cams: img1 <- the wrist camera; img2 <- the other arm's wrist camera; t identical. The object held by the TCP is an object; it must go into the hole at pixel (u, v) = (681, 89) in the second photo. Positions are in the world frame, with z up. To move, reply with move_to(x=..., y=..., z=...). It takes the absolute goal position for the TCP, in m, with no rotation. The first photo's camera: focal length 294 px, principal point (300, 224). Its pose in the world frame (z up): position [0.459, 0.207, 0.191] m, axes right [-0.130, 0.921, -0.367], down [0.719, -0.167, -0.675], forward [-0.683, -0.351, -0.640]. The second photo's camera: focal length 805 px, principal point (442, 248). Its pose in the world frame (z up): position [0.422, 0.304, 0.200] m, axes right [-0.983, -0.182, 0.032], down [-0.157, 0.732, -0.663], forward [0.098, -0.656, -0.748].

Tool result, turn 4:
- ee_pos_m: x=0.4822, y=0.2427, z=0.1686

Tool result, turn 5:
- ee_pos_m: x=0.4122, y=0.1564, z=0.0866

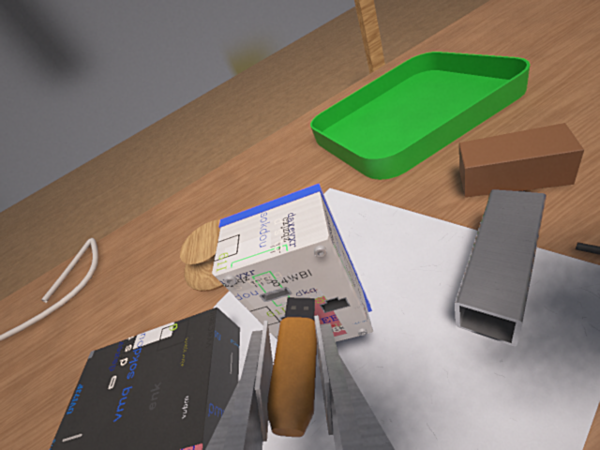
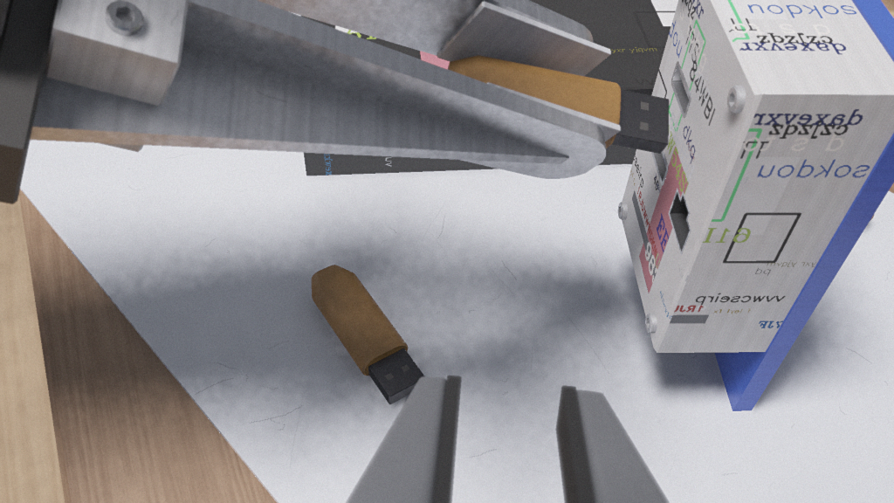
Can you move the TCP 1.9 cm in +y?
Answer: move_to(x=0.4122, y=0.1754, z=0.0866)

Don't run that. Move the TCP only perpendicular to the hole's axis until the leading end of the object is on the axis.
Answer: move_to(x=0.4147, y=0.1452, z=0.0881)

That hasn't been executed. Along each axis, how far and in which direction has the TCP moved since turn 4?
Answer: x=-0.0700, y=-0.0863, z=-0.0820
